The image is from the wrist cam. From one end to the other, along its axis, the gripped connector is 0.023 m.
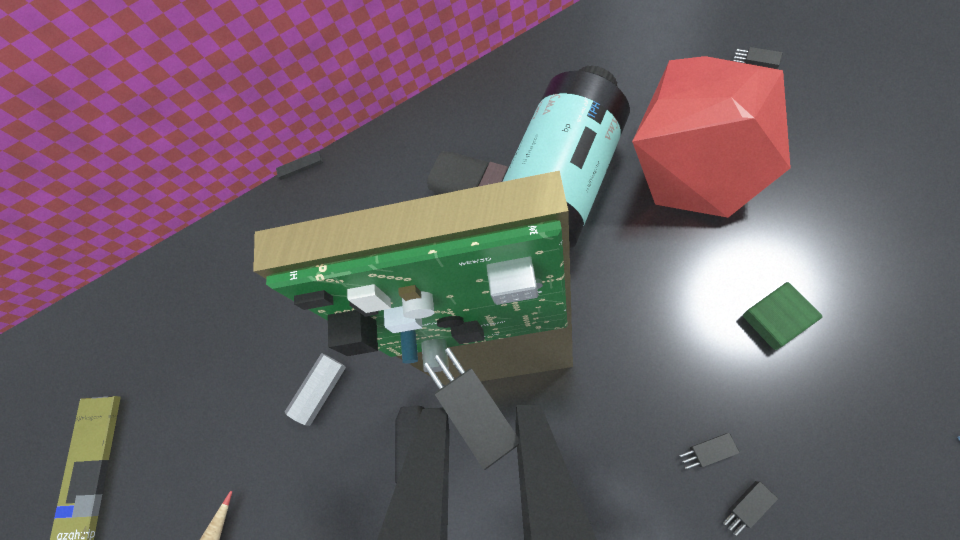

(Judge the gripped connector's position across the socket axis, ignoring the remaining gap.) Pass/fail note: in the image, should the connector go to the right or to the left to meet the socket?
To the right

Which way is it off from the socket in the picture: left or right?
Left

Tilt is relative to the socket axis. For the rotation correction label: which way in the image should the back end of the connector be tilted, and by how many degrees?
Left, 27°

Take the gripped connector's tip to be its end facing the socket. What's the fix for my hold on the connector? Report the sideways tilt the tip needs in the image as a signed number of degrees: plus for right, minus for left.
27°

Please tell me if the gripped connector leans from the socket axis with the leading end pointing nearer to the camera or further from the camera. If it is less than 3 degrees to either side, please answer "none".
nearer

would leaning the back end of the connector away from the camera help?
no

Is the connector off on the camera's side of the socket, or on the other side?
the other side

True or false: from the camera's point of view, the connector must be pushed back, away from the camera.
False

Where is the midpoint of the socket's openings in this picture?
[515, 297]

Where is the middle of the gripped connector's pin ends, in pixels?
[436, 356]

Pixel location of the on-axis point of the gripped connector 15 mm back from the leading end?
[479, 420]

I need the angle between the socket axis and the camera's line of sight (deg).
72

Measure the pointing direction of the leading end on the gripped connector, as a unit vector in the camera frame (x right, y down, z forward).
[-0.57, -0.80, 0.20]

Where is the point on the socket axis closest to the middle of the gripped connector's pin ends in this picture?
[522, 341]

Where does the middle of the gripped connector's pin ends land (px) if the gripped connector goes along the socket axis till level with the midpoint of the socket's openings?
[432, 313]

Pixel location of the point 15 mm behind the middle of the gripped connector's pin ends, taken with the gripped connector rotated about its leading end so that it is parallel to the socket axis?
[444, 434]

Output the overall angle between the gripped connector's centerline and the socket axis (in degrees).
28
